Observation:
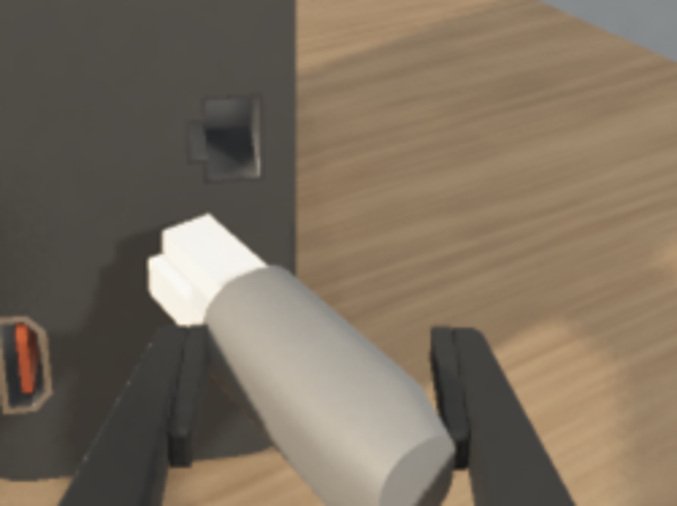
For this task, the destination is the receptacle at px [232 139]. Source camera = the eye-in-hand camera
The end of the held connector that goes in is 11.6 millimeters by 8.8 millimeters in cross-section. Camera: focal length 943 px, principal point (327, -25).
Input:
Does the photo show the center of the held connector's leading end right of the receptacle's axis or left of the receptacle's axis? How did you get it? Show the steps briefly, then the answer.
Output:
Tip at (187, 260), receptacle at (232, 139)
Gap along the axis ≈ 8.0 mm
Pushed straight in, it lands at (185, 226)
Its miss has a component of 54.5 px left
Scale that way ≈ 7.3 px/mm
Offset = 54.5 / 7.3 = 7.5 mm
Answer: Left
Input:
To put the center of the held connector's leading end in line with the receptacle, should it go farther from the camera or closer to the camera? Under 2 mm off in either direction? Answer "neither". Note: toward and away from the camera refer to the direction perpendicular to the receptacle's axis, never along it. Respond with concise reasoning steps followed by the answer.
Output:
Tip at (187, 260), receptacle at (232, 139)
Gap along the axis ≈ 8.0 mm
Pushed straight in, it lands at (185, 226)
Its miss has a component of 81.1 px farther from the camera
Scale that way ≈ 6.32 px/mm
Offset = 81.1 / 6.32 = 12.8 mm
Answer: Closer
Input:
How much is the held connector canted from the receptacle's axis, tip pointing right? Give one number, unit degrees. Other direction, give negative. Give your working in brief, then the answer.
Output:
Tip at (187, 260)
30 mm back along its center line: (321, 392)
If it were straight, that would be at (193, 435)
The difference has a component of 131.6 px right
At about 9.58 px/mm, that's 131.6 / 9.58 = 13.7 mm
Its back end leans asin(13.7 / 30) = 27° that way, so its tip points left
Answer: -27
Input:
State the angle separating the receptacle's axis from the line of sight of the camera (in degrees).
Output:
28
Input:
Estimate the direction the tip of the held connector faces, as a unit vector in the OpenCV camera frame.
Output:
[-0.60, -0.24, 0.76]
